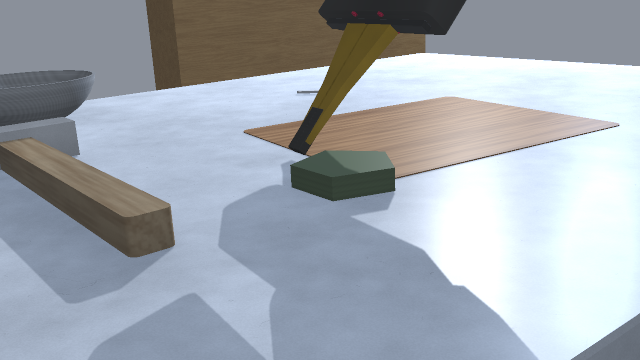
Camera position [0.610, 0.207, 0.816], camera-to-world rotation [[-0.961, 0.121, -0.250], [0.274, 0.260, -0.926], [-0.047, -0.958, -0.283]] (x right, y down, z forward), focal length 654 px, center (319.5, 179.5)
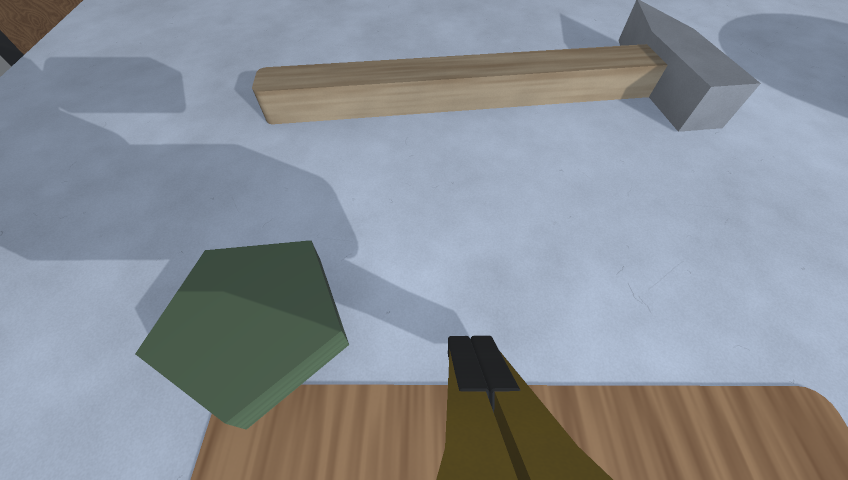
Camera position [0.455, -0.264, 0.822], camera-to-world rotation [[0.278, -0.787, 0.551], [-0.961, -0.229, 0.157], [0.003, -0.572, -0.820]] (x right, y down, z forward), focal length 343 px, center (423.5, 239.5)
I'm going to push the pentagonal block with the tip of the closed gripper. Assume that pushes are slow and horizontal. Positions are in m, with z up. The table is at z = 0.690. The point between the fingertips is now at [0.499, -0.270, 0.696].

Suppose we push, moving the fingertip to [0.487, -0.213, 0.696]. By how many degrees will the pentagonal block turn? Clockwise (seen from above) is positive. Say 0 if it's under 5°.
0
